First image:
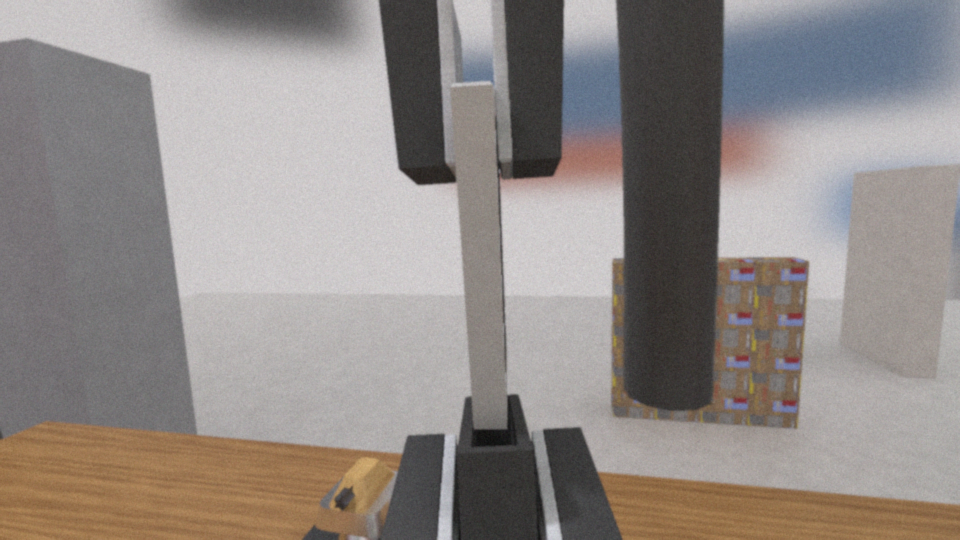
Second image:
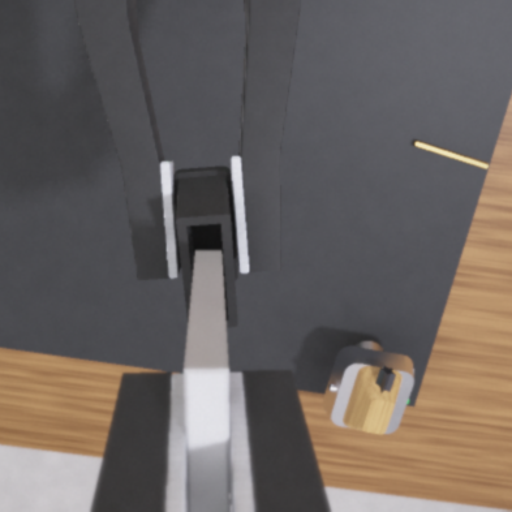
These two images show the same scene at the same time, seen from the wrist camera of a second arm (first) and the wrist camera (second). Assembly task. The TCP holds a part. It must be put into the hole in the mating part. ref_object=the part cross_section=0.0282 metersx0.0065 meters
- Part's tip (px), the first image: (492, 389)
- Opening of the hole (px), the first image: (493, 418)
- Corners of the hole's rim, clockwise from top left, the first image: (474, 398), (509, 397), (518, 445), (470, 447)
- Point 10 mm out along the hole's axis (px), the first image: (490, 370)
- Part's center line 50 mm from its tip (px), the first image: (480, 161)
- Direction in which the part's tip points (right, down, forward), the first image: [0.05, 0.95, 0.32]
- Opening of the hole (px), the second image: (208, 275)
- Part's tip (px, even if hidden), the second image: (209, 304)
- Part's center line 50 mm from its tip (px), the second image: (208, 413)
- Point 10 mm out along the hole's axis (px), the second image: (209, 300)
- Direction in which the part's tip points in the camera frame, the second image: [0.03, -0.13, 0.99]
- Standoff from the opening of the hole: 4.5 mm
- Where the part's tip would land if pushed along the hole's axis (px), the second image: (209, 293)
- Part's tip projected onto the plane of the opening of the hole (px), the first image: (493, 409)
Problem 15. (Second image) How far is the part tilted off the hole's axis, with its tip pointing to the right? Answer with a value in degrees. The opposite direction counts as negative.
1
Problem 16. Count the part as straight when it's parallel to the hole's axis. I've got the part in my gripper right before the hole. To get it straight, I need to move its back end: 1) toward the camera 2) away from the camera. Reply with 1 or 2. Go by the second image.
2
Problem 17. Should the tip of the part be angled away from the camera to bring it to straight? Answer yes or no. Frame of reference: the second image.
no
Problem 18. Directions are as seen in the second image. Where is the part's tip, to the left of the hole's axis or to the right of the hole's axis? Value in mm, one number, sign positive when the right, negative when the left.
0.1
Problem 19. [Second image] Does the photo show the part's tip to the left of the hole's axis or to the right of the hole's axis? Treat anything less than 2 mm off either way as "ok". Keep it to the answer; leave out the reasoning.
ok
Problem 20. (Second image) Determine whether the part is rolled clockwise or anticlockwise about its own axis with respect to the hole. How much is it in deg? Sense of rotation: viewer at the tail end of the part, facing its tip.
Clockwise, 4 degrees
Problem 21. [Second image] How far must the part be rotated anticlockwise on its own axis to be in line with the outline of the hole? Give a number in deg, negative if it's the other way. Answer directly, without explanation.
4
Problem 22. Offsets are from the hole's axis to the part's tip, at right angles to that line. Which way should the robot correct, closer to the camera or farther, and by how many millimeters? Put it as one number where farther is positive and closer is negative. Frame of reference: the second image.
-5.8 mm
